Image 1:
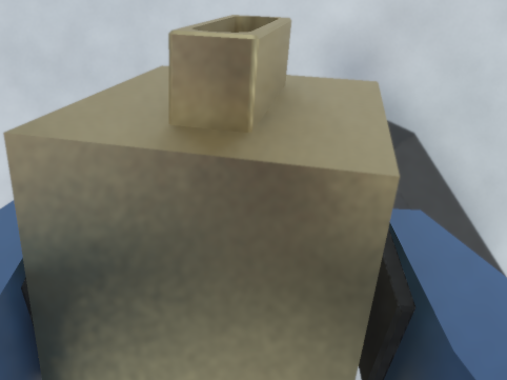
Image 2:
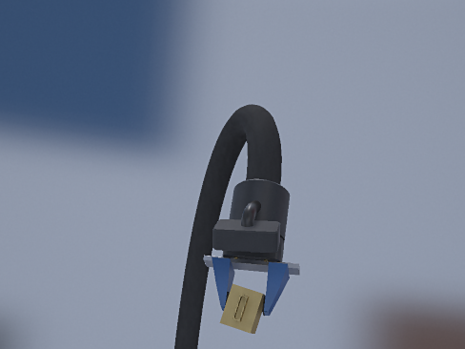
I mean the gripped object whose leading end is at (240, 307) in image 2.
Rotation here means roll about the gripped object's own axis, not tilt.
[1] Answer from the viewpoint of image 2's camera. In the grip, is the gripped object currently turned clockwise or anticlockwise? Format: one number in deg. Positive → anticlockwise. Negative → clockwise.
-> -12
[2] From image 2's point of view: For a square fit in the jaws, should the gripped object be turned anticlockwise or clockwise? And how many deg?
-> anticlockwise, 12 degrees
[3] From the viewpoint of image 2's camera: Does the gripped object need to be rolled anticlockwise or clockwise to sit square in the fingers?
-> anticlockwise
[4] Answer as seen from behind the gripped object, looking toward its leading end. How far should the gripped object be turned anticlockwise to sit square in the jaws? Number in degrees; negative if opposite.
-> -12
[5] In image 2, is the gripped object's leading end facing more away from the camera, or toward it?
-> toward
